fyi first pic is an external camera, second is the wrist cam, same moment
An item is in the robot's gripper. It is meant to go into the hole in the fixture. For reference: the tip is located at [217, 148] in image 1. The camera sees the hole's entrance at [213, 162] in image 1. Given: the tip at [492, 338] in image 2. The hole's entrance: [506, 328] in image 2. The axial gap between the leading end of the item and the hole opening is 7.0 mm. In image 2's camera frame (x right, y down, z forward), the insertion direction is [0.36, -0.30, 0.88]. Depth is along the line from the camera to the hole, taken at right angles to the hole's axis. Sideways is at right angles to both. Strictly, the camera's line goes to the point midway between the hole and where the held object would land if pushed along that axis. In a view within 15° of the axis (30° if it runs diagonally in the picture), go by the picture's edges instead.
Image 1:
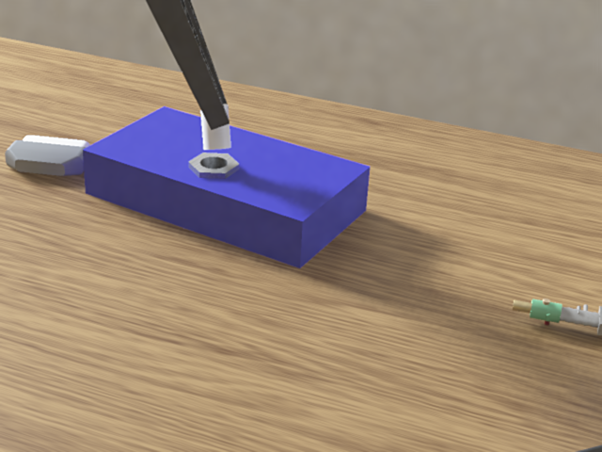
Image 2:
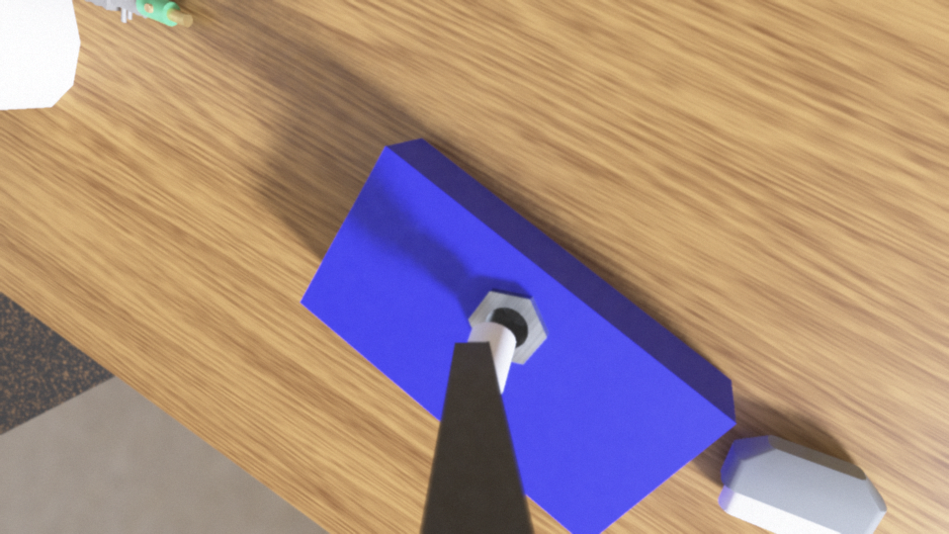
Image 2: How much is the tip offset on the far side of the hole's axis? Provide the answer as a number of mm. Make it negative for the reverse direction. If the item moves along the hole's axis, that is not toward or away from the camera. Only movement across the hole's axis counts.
0.9
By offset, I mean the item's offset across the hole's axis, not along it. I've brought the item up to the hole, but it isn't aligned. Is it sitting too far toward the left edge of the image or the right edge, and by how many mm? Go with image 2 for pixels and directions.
The left edge, 1.2 mm
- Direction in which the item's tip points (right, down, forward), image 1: [0.06, 0.99, 0.15]
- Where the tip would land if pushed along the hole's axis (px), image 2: [501, 327]
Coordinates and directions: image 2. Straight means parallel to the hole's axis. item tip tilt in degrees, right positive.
-15
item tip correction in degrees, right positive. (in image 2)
15
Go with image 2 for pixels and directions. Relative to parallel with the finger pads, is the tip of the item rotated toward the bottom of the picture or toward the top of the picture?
Up
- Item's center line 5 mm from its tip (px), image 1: [216, 137]
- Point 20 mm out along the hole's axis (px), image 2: [481, 361]
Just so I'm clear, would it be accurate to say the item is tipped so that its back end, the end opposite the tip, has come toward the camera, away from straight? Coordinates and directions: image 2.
No
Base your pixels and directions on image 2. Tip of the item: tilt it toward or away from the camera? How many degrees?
Away, 16°
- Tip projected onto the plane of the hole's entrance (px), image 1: [217, 162]
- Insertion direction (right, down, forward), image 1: [-0.05, 0.87, 0.50]
